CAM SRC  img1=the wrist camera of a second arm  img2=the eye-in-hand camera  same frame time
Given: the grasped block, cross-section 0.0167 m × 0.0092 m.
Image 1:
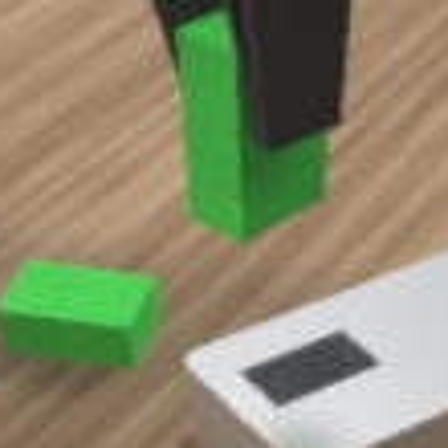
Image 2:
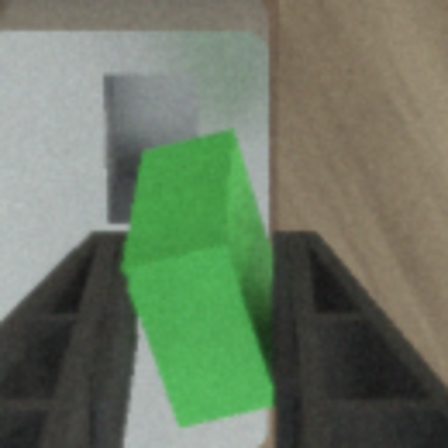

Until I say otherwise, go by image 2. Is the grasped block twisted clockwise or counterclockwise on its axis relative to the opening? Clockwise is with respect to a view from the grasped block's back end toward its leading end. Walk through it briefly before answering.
Across its leading end, its midline runs from [168, 224] to [257, 202]
Matched to the opening, that would run from [165, 213] to [258, 214]
So it's rolled about 16° counterclockwise
Answer: Counterclockwise
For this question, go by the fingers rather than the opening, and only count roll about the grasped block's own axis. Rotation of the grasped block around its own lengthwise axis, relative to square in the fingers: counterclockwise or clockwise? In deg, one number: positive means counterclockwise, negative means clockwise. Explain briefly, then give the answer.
Across its leading end, its midline runs from [168, 224] to [257, 202]
Square in the fingers, that would run from [165, 213] to [258, 214]
So it's rolled about 16° counterclockwise
Answer: 16
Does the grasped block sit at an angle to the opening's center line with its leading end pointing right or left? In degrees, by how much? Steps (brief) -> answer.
Leading end at [212, 213]
20 mm back along its center line: [203, 311]
If it were straight, that would be at [208, 302]
The difference has a component of 3.8 px left
At about 11.18 px/mm, that's 3.8 / 11.18 = 0.3 mm
Its back end leans asin(0.3 / 20) = 1° that way, so its leading end points right
Answer: Right, 1°
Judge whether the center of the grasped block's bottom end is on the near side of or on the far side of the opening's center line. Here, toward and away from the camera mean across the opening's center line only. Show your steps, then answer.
Image 2: leading end at [212, 213], opening at [151, 150]
Image 1: leading end at [259, 207], opening at [310, 367]
Let g be the gap along the axis, d the offset away from image 2's camera, and s the offset to the right in image 2
s ≈ 6.9 mm
In image 2 it looks 5.4 mm out along the axis: 0.37 g + 0.93 d - 0.04 s = 5.4
In image 1 it looks 21.2 mm out along the axis: 0.81 g + 0.26 d + 0.53 s = 21.2
Solving: g = 22.6 mm, d = -2.9 mm
Answer: Near side
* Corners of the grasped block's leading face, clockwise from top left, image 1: [189, 218], [274, 172], [326, 197], [242, 245]
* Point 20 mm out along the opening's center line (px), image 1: [303, 244]
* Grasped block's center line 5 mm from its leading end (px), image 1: [258, 173]
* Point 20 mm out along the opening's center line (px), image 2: [142, 221]
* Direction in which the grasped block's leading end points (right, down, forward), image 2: [0.02, -0.43, 0.90]
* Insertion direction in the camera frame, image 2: [0.00, -0.39, 0.92]
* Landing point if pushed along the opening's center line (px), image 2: [216, 133]
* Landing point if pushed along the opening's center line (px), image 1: [271, 348]
